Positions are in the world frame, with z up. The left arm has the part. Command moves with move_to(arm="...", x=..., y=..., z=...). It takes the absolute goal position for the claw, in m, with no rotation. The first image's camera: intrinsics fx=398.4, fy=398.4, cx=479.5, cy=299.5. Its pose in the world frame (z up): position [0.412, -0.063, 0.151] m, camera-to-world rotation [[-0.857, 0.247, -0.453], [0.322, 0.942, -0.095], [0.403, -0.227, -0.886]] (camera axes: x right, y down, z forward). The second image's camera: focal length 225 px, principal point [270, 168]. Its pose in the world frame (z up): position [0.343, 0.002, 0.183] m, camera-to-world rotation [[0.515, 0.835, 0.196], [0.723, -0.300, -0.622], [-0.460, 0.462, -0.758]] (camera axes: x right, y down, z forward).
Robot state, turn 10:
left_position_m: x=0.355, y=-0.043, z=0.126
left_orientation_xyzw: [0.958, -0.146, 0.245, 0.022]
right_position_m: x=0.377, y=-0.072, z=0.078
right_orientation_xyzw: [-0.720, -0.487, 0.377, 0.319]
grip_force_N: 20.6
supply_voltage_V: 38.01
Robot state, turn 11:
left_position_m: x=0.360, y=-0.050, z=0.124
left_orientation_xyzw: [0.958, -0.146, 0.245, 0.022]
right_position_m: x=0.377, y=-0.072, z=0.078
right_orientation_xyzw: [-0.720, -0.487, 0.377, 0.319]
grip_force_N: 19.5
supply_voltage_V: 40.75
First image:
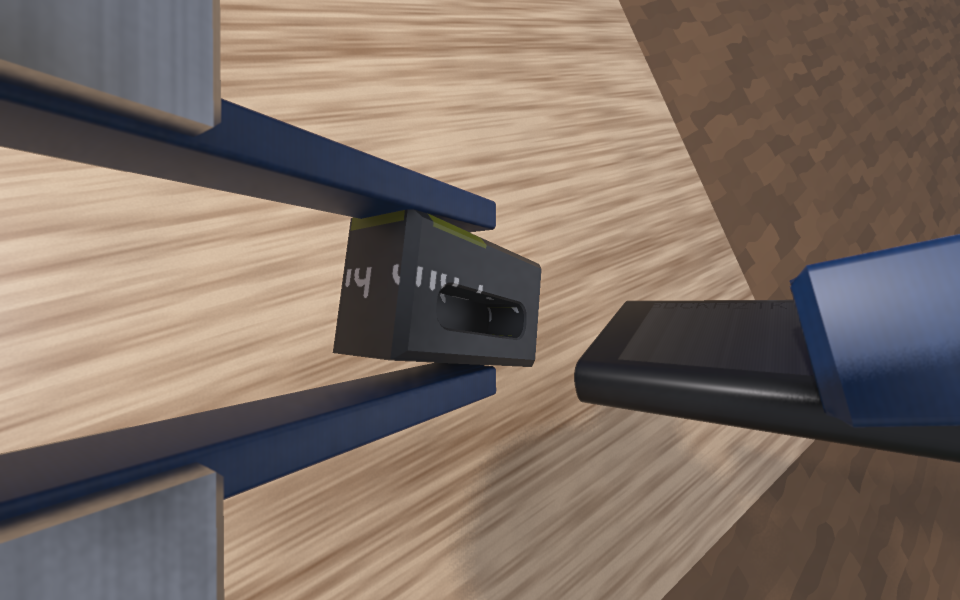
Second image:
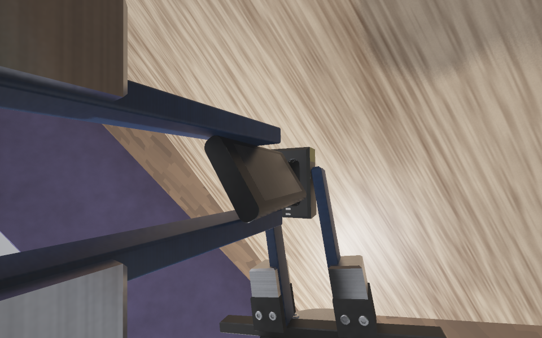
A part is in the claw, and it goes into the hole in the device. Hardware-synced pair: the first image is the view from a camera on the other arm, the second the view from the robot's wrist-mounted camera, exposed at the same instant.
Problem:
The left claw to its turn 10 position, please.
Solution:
move_to(arm="left", x=0.355, y=-0.043, z=0.126)
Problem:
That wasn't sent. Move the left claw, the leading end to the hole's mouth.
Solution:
move_to(arm="left", x=0.370, y=-0.061, z=0.109)
